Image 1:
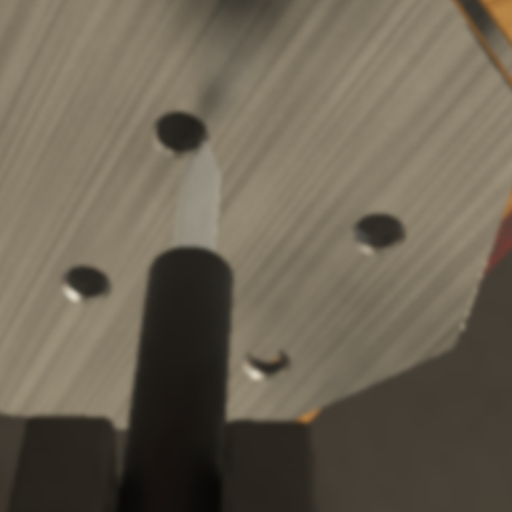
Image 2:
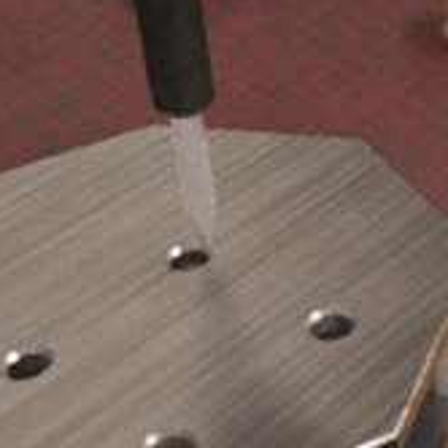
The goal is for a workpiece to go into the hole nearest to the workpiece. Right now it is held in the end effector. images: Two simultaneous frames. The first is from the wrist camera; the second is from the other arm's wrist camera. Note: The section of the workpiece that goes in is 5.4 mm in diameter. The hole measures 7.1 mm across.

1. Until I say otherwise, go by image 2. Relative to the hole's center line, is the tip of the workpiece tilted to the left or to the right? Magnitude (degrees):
2° left

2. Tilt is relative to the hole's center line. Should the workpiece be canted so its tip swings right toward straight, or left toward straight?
Right

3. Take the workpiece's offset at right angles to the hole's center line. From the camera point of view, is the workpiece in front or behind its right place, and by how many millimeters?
In front, 1.3 mm

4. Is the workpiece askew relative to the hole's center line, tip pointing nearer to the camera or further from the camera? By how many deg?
1° further

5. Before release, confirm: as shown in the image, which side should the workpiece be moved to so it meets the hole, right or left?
Left

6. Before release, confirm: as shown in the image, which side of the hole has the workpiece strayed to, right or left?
Right
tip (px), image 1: (204, 143)
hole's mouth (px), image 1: (179, 135)
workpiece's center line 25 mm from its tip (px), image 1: (193, 255)
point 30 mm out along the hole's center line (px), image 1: (152, 270)
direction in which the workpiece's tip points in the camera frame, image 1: [0.03, -0.76, 0.65]
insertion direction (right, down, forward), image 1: [0.07, -0.76, 0.65]
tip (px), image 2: (207, 246)
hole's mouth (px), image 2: (187, 257)
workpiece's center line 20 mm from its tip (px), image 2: (191, 147)
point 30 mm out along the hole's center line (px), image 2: (156, 107)
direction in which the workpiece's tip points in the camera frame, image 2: [0.08, 0.88, 0.46]
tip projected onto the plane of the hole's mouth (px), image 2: (209, 257)
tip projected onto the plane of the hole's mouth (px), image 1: (206, 134)
